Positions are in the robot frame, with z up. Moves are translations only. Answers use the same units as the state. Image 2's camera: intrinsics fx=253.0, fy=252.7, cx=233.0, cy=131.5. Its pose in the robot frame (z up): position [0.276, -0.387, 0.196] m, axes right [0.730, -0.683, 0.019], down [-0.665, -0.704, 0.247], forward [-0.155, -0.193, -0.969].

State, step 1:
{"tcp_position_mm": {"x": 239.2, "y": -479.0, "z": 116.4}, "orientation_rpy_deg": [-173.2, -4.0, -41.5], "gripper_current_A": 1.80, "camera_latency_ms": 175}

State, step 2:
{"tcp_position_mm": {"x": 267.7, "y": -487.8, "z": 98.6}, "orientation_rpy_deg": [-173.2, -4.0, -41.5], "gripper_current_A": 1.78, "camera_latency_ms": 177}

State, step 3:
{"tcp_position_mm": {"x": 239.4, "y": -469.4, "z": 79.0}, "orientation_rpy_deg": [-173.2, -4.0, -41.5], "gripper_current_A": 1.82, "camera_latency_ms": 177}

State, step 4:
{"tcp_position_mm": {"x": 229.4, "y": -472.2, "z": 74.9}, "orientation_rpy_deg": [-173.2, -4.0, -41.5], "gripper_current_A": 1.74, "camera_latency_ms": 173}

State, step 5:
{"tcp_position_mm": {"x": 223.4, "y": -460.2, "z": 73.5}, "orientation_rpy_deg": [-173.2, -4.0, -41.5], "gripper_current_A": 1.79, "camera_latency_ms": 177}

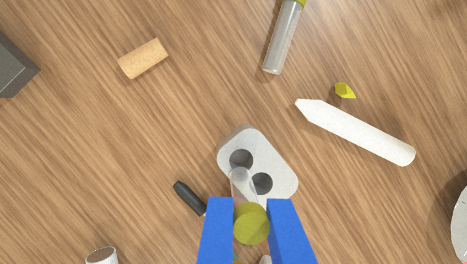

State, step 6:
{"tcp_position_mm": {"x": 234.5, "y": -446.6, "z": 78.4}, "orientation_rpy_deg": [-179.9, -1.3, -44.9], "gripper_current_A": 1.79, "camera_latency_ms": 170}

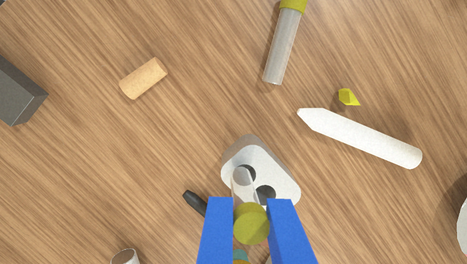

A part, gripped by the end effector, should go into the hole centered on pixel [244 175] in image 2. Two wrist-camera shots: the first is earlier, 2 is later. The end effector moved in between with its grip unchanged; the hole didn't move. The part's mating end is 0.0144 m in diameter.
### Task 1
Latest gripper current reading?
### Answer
1.79 A
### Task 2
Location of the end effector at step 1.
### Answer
{"x": 239.2, "y": -479.0, "z": 116.4}
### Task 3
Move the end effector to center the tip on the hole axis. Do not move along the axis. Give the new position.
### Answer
{"x": 235.3, "y": -450.8, "z": 78.4}
